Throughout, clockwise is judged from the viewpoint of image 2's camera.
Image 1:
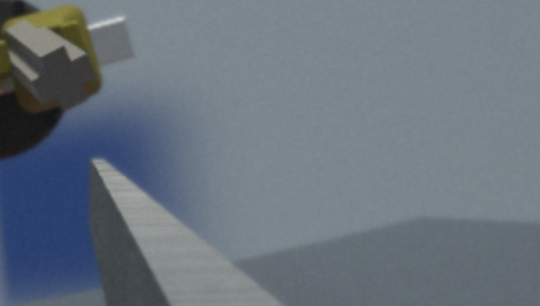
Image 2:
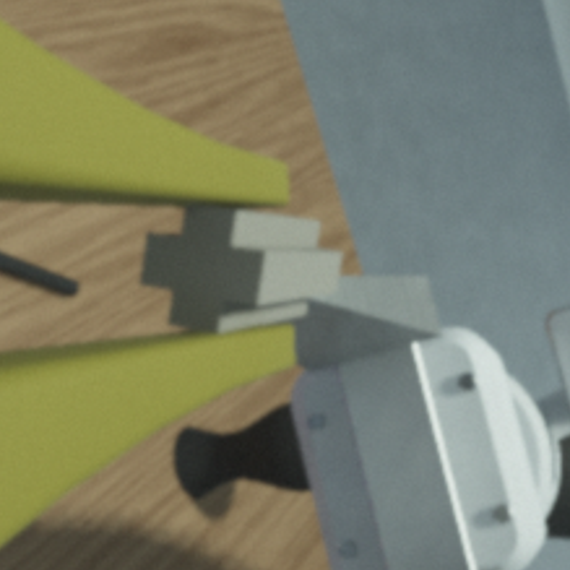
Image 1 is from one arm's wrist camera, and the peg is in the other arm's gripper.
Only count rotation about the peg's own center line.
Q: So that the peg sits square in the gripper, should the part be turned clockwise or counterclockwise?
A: Counterclockwise
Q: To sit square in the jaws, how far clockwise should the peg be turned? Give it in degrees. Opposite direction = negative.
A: -11
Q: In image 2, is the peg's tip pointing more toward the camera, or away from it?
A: Away
